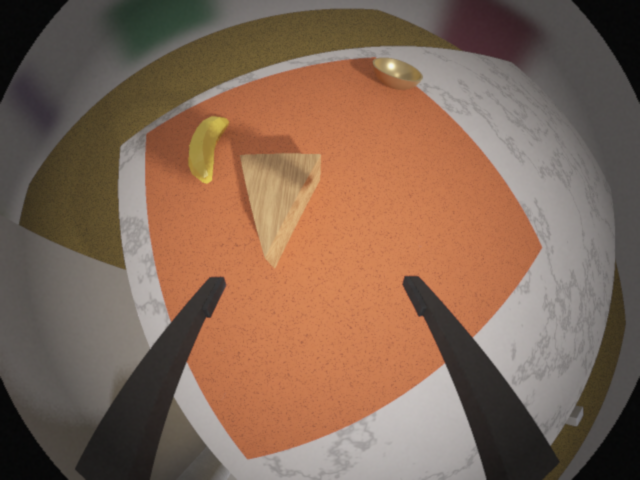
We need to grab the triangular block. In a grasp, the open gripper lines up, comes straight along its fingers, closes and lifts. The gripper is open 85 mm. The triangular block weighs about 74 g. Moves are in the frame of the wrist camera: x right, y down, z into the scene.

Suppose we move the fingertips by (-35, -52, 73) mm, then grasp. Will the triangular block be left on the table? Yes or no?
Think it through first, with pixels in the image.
Open fingertips: (225, 201) and (326, 199)
Their height above the table: 27 mm
Way in: clear.
The fingers overlap it by 20 mm from their tips.
Width at the pads: 40 mm
Once gripped, the pads press on it about 20° from head-on.
Weight: about 74 g
Center of mass: (277, 194)
The pads can hold that.
Answer: No

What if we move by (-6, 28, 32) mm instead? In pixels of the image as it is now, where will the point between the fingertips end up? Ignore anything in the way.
(306, 315)

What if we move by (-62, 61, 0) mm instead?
(209, 378)

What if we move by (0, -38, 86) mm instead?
(316, 217)

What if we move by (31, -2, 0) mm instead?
(380, 276)

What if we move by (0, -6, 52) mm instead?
(316, 259)

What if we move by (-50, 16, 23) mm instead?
(232, 299)

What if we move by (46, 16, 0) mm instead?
(408, 311)

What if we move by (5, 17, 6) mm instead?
(324, 312)
